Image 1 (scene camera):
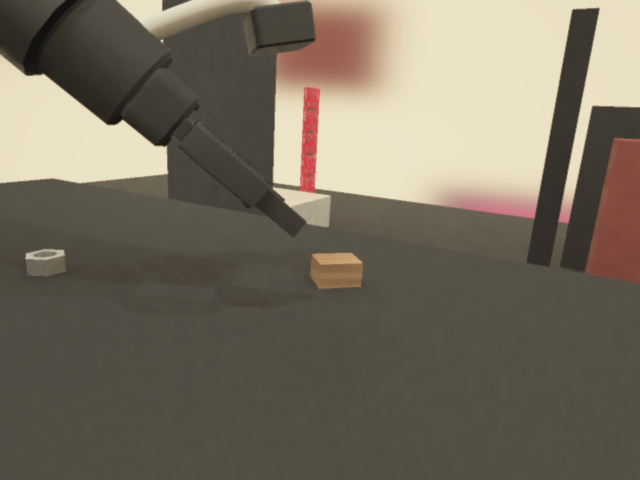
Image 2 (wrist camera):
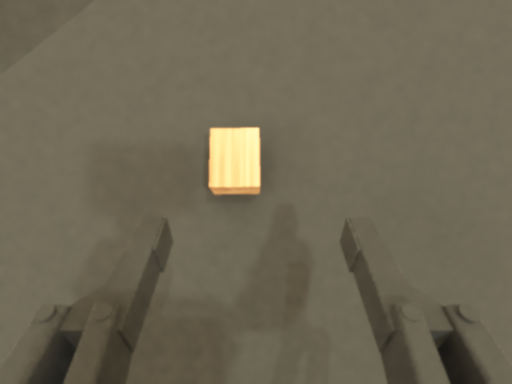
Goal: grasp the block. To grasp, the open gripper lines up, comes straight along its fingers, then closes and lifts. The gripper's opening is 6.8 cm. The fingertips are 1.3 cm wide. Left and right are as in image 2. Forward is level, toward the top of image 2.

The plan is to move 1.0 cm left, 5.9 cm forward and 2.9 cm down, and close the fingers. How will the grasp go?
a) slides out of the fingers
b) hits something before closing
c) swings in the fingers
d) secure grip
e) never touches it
e
